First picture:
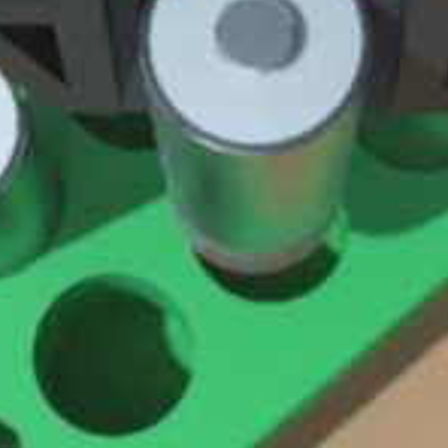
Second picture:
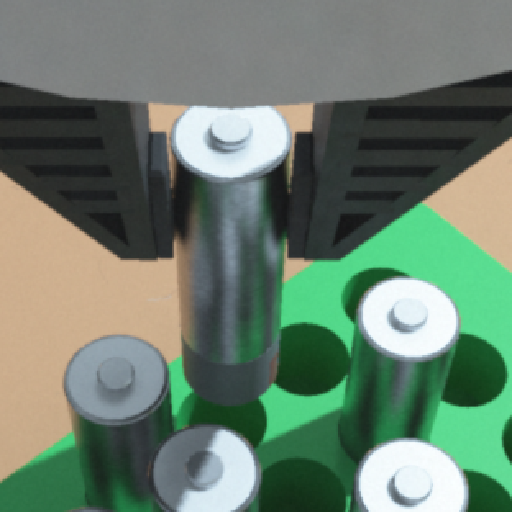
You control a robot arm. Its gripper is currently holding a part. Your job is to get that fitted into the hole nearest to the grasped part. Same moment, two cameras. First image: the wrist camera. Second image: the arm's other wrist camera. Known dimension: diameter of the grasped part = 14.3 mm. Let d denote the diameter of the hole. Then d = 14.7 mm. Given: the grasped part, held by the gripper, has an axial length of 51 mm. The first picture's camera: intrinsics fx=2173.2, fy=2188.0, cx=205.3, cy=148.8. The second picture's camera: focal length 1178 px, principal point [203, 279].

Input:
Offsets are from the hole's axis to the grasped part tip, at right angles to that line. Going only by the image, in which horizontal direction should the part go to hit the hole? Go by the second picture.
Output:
Leftward
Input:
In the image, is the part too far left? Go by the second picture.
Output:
No
